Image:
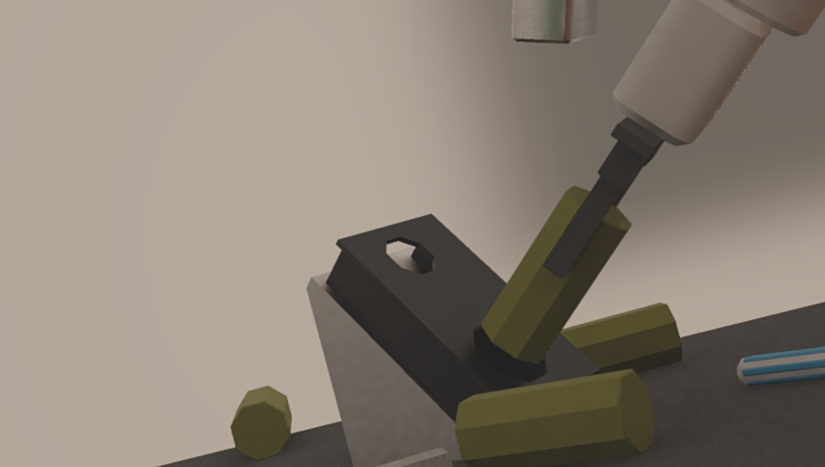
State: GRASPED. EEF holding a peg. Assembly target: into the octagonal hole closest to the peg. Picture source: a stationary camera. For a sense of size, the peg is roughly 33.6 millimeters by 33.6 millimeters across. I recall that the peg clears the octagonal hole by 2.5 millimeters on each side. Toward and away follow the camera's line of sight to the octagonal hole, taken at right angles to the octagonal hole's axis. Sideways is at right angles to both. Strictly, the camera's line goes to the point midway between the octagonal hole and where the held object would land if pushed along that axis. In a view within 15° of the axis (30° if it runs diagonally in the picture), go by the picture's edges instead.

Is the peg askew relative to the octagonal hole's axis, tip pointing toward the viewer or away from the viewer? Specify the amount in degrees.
11° toward
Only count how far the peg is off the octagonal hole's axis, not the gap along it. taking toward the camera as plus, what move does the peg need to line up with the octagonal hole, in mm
-4.1 mm
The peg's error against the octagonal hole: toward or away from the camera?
Toward
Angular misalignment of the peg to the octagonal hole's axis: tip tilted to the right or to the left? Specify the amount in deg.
2° left
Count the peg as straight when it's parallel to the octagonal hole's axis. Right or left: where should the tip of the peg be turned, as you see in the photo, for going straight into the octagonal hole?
right
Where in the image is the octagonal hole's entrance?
(510, 350)
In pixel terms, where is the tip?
(512, 341)
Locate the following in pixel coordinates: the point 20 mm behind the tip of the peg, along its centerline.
(533, 308)
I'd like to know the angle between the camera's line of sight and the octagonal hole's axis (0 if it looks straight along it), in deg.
56
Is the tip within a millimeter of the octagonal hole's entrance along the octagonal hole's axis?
No
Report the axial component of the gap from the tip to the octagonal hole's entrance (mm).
7.9
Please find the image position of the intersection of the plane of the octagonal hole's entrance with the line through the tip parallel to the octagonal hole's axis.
(505, 352)
